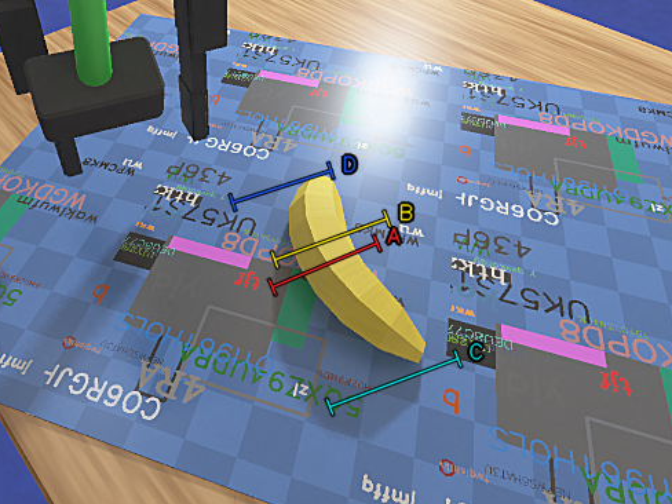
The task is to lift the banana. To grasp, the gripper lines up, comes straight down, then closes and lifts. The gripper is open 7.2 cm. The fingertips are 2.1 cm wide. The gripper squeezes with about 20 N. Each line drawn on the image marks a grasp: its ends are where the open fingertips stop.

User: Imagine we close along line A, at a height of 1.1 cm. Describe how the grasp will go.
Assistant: It's held firmly, and lifts cleanly.
